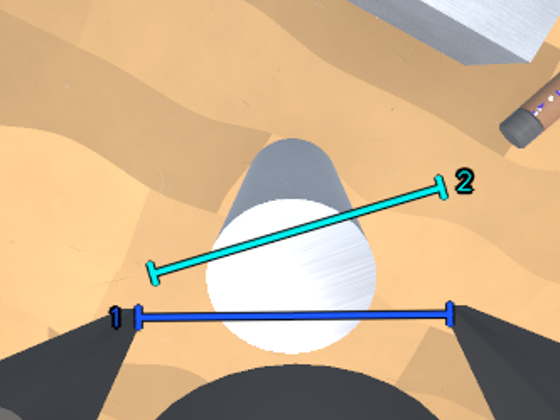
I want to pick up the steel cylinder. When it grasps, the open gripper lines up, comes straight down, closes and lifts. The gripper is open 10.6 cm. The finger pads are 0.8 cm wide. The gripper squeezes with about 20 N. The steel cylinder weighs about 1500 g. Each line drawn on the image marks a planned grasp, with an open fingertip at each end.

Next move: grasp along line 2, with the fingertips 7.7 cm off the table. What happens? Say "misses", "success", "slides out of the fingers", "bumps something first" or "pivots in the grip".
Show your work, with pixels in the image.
Open fingertips: (152, 273) and (441, 187)
Way in: clear.
The fingers overlap it by 3.7 cm from their tips.
Width at the pads: 4.6 cm
Once gripped, the pads press on it head-on.
Weight: about 1500 g
Center of mass: (292, 217), 0.2 cm horizontally from the middle of where it's gripped
The pads can hold that.
Answer: success
